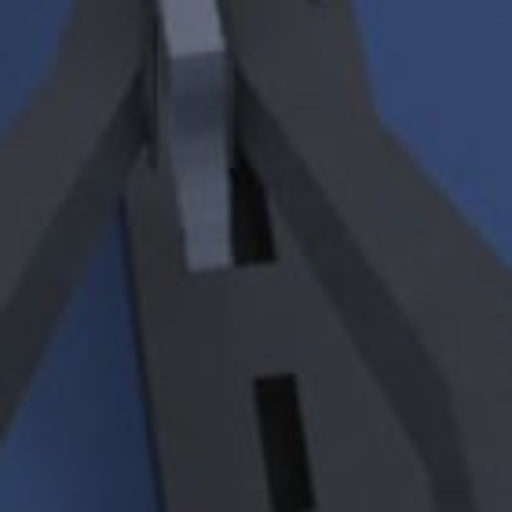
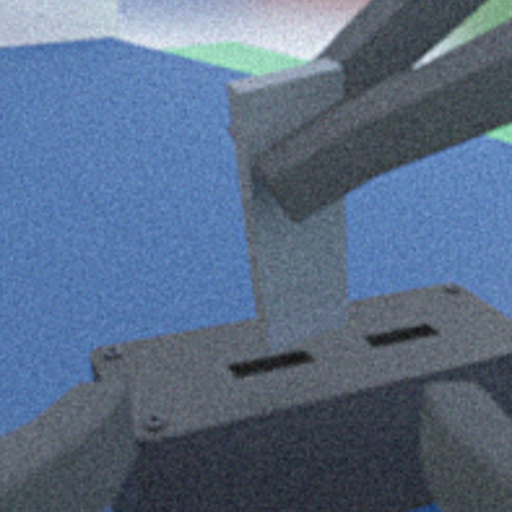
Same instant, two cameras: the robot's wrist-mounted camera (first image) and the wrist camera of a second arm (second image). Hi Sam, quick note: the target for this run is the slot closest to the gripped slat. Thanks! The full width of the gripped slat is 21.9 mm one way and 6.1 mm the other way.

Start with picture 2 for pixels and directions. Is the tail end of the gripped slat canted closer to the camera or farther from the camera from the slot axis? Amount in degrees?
closer, 8°
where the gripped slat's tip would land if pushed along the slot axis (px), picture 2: (301, 378)
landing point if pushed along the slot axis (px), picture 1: (193, 227)
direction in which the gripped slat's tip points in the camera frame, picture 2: [0.05, 0.71, 0.71]

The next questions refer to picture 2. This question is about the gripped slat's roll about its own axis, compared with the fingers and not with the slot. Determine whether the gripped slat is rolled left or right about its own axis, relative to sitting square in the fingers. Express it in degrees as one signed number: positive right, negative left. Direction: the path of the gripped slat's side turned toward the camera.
7
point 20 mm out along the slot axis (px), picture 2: (274, 293)
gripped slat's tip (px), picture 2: (304, 332)
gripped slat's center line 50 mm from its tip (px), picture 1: (185, 23)
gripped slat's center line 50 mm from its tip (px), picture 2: (288, 128)

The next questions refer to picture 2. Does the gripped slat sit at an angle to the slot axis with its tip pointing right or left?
right

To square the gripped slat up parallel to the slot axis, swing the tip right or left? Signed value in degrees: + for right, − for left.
-7
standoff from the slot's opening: 13 mm
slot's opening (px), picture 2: (271, 363)
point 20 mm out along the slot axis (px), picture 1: (258, 160)

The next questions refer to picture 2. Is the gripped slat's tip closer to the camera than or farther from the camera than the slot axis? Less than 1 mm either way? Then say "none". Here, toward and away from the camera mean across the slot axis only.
closer

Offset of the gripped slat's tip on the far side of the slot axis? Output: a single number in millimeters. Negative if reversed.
-6
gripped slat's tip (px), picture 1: (198, 204)
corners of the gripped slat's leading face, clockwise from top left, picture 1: (168, 146), (206, 140), (229, 265), (189, 271)
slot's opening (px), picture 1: (246, 198)
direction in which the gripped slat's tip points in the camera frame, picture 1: [0.00, 0.49, 0.87]
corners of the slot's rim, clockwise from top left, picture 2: (225, 365), (303, 348), (316, 361), (236, 379)

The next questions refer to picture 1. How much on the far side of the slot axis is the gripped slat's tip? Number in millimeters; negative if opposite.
-7

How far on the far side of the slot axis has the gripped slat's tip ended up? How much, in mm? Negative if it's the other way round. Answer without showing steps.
-7
